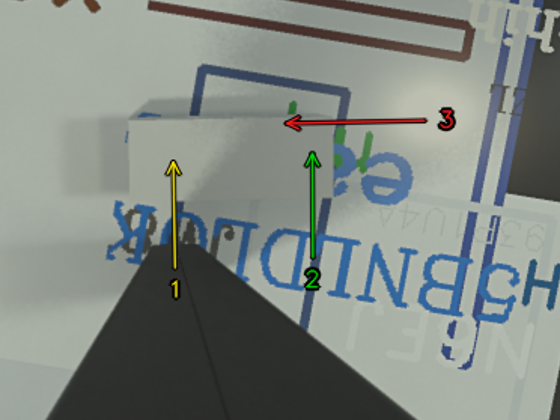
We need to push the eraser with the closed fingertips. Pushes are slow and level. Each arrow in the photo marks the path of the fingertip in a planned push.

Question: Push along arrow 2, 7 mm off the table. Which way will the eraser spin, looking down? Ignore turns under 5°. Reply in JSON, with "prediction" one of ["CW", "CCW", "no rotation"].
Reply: {"prediction": "CCW"}
